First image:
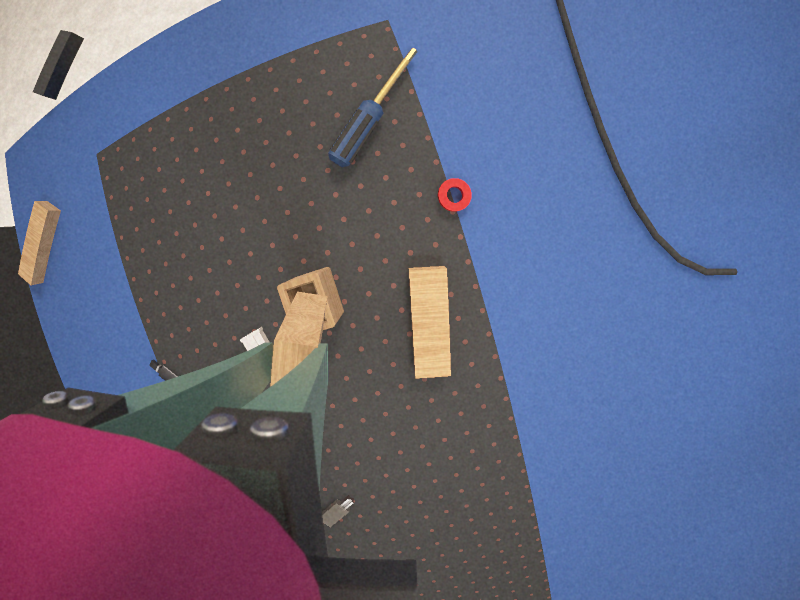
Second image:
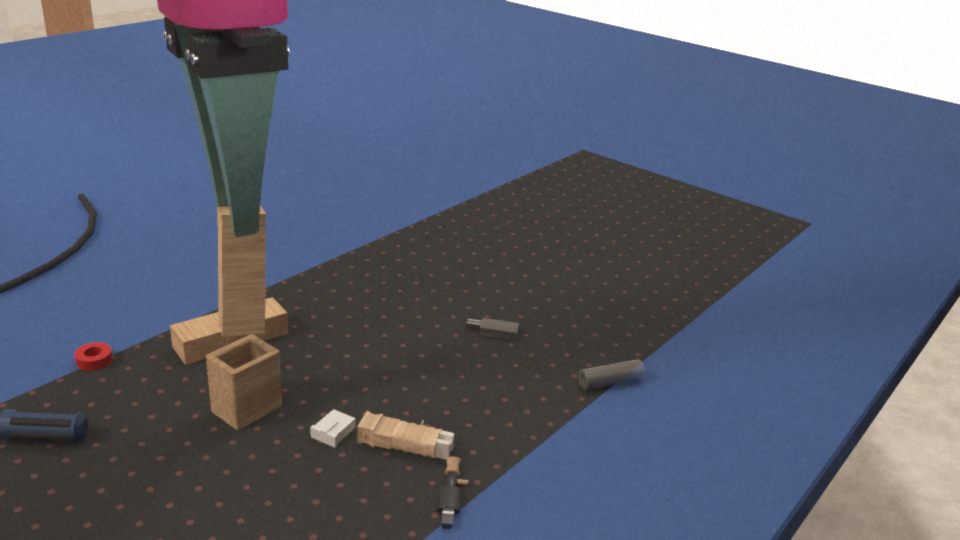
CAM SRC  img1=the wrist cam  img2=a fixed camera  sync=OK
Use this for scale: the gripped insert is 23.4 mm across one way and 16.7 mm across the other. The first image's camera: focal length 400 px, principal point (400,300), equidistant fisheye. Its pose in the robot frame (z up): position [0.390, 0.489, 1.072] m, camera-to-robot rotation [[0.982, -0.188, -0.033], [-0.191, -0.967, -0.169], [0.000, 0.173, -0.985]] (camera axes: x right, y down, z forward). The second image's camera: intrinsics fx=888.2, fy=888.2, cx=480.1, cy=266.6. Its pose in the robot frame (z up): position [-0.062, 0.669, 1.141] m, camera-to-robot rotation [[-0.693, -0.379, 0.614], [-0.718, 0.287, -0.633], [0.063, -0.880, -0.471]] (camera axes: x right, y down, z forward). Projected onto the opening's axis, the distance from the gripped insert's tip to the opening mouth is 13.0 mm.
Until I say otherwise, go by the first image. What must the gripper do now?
Tilt the gripped insert's rear end 7° left and 6° toward the top of the picture, pivoting on its tip. Turn it 28° counterclockwise, as seen from its rear end. Move the gripped insert 5.2 mm left and 2.1 mm toward the top of the picture. Then slide it straight in.

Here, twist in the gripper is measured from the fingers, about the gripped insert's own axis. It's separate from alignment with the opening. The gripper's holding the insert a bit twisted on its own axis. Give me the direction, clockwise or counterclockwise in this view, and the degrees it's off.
Clockwise, 11°

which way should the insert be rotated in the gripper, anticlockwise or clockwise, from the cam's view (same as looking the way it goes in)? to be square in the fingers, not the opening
anticlockwise

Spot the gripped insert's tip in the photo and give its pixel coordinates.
(309,314)

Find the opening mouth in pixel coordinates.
(305,306)

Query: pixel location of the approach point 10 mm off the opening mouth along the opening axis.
(301,309)

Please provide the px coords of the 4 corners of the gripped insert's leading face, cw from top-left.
(297,291), (327,296), (321,336), (292,331)

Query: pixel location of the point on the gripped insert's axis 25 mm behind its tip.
(304,329)

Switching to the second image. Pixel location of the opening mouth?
(242,353)

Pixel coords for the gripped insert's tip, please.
(241,329)

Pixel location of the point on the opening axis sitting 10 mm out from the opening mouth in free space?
(241,338)

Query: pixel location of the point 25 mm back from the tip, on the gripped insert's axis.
(241,288)

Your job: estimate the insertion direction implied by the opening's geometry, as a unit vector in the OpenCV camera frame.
[-0.06, 0.88, 0.47]

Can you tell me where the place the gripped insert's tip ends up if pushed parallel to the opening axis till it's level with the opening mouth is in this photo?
(243,348)

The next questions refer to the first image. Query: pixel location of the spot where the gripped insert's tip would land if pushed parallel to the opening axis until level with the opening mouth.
(314,309)
